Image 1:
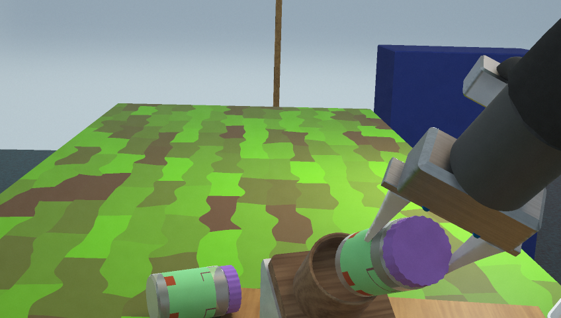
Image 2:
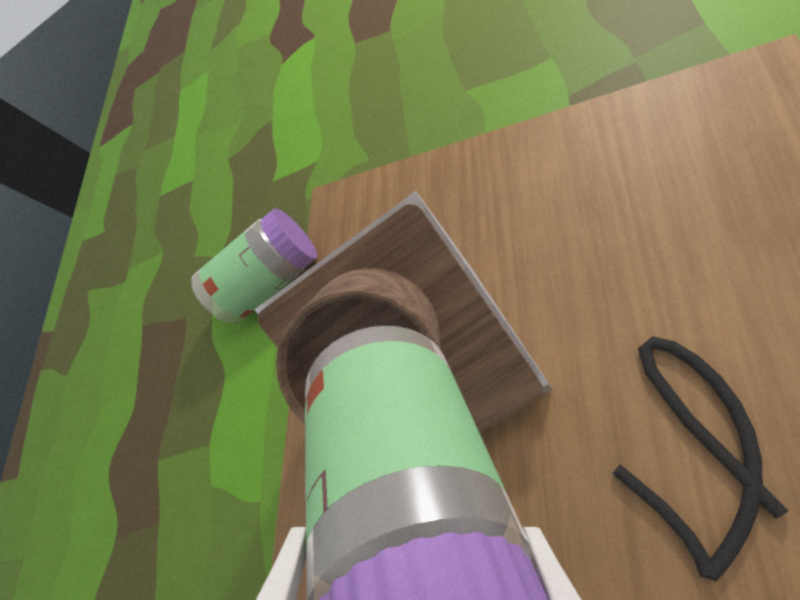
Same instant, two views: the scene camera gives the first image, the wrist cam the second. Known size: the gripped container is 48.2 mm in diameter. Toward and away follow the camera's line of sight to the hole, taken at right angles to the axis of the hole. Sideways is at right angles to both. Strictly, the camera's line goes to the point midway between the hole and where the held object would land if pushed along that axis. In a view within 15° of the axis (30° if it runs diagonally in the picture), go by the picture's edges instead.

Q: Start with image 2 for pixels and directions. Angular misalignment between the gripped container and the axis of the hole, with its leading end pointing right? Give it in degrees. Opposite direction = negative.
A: -18
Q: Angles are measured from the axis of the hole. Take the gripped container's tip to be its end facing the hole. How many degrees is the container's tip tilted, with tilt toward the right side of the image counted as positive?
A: -18°
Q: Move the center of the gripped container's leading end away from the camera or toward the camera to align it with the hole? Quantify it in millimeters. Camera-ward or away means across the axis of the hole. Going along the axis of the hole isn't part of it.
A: away, 3.7 mm
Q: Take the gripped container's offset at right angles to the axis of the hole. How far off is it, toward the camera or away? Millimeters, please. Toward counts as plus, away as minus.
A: +3.7 mm
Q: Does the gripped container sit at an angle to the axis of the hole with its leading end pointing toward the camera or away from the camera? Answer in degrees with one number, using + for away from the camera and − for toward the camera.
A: -11
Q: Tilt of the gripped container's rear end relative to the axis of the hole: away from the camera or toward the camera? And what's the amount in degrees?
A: away, 11 deg
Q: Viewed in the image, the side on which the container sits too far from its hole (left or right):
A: Right
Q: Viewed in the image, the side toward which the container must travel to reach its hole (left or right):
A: Left
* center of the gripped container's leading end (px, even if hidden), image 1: [362, 264]
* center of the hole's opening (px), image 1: [347, 267]
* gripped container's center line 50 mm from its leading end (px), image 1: [397, 256]
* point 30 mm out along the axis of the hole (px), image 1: [361, 248]
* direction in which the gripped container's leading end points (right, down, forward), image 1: [-0.38, 0.24, 0.89]
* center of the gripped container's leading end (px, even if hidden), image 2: [377, 382]
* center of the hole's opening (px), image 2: [358, 372]
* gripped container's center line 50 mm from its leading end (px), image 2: [408, 517]
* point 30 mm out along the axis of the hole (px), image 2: [343, 413]
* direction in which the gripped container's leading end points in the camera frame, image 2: [-0.19, -0.50, 0.85]
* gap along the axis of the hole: 10.8 mm
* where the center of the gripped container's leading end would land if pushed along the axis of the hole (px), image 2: [381, 369]
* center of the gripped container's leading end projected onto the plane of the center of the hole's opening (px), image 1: [357, 270]
